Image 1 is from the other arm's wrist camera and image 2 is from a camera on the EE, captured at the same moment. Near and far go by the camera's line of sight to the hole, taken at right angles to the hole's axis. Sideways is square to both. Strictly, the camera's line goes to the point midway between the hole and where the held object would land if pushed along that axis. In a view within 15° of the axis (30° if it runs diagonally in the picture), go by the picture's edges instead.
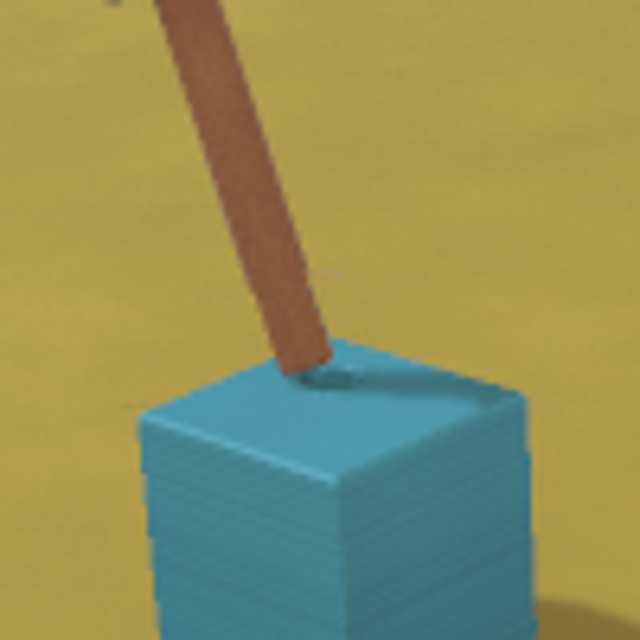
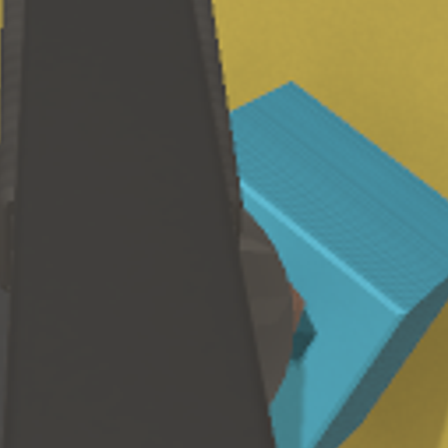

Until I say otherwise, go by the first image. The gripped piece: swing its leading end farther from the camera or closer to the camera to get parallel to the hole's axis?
farther

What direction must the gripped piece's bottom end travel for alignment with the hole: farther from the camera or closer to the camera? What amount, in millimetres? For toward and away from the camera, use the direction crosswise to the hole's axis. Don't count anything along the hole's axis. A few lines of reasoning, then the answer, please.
The first image: leading end at (308, 367), hole at (334, 377)
The second image: leading end at (273, 306), hole at (280, 329)
Let g be the gap along the axis, d the offset away from the first image's camera, and s the offset to the right in the first image
s ≈ -2.7 mm
In the first image it looks 1.3 mm out along the axis: 0.93 g + 0.37 d = 1.3
In the second image it looks -0.8 mm out along the axis: 0.51 g - 0.76 d + 0.4 s = -0.8
Solving: g = 1.2 mm, d = 0.4 mm
So: closer, 0.4 mm

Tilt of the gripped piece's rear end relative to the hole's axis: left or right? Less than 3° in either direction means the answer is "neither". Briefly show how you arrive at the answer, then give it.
Leading end at (308, 367)
30 mm back along its center line: (221, 105)
If it were straight, that would be at (290, 102)
The difference has a component of 70.5 px left
At about 9.43 px/mm, that's 70.5 / 9.43 = 7.5 mm
Its rear end leans asin(7.5 / 30) = 14° that way, so its leading end points right
So: left

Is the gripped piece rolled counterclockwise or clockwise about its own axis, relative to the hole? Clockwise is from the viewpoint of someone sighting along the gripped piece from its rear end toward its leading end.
counterclockwise
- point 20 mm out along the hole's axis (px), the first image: (322, 202)
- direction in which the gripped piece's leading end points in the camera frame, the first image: [0.30, 0.93, 0.21]
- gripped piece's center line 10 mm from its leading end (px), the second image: (253, 308)
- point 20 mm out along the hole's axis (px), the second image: (194, 396)
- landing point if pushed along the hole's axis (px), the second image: (278, 303)
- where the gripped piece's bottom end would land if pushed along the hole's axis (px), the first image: (309, 378)

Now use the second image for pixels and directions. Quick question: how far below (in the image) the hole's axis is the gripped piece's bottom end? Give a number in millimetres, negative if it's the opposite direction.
-2.2

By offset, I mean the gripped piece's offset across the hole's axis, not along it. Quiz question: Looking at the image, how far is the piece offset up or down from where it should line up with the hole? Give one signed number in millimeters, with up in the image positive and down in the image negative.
+2.2 mm

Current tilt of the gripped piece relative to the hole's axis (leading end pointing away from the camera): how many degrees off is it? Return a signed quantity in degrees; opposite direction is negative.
21

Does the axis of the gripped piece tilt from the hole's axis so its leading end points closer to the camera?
no
